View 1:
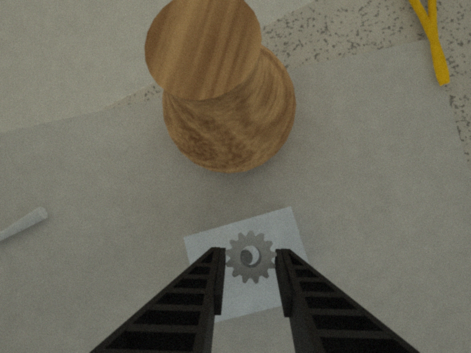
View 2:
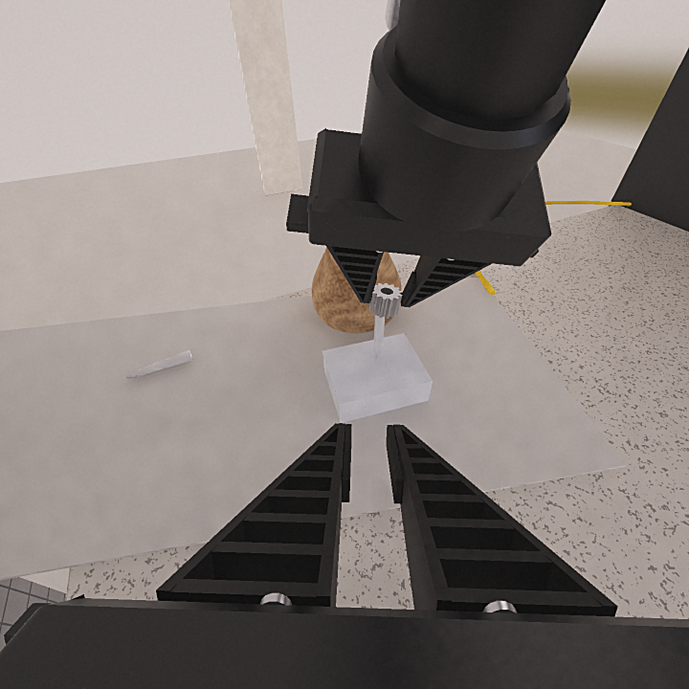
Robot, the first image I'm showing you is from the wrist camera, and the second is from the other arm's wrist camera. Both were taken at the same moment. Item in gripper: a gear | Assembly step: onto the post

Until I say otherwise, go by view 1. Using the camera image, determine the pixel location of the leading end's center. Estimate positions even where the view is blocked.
(249, 254)
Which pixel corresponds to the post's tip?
(245, 257)
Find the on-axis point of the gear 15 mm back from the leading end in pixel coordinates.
(250, 256)
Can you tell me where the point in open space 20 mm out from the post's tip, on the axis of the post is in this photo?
(240, 263)
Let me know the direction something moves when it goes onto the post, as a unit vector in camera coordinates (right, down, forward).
[0.14, 0.14, 0.98]
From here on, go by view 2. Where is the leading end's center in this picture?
(383, 309)
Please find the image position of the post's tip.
(380, 312)
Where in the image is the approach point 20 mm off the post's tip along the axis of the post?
(381, 289)
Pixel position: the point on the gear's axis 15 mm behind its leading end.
(386, 291)
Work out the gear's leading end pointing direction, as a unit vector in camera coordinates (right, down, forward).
[-0.11, 0.77, 0.63]
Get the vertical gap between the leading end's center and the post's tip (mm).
1.8 mm
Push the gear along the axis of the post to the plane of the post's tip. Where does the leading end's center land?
(383, 311)
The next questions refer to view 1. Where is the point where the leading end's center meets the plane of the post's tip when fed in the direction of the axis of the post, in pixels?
(249, 254)
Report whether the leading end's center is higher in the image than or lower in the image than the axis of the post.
higher
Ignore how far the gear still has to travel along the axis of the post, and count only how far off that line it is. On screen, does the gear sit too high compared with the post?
Yes
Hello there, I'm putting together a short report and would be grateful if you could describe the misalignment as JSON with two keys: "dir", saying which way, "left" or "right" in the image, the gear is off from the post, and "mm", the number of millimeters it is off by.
{"dir": "right", "mm": 2.3}
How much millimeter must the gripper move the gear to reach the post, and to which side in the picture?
2.3 mm to the left
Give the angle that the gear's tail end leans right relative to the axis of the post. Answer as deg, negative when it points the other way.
7
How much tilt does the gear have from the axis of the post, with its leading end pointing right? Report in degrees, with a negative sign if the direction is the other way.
-7
